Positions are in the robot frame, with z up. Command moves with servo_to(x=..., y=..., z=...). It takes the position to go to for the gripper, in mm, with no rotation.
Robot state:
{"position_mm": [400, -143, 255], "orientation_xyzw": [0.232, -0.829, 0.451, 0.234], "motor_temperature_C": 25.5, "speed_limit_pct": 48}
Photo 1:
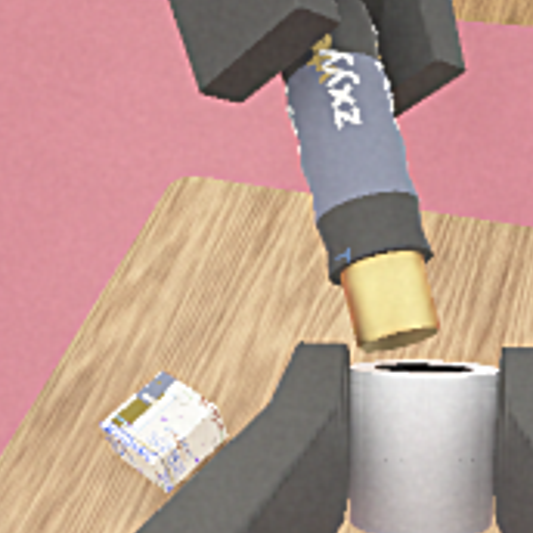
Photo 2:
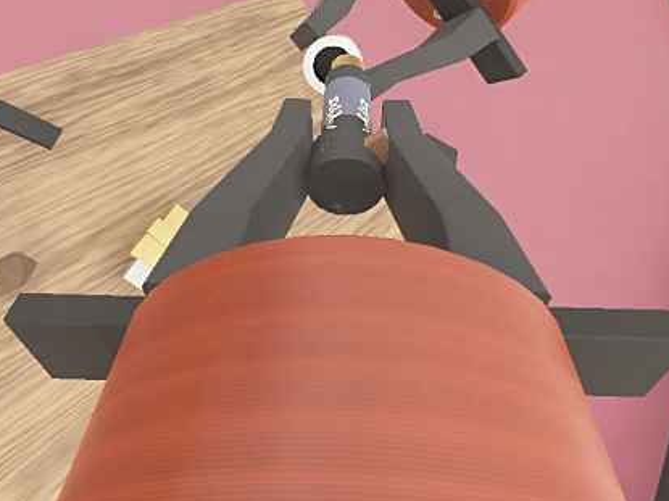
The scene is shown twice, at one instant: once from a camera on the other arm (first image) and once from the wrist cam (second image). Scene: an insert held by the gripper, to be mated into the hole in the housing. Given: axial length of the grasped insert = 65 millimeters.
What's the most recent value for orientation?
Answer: [0.232, -0.829, 0.451, 0.234]
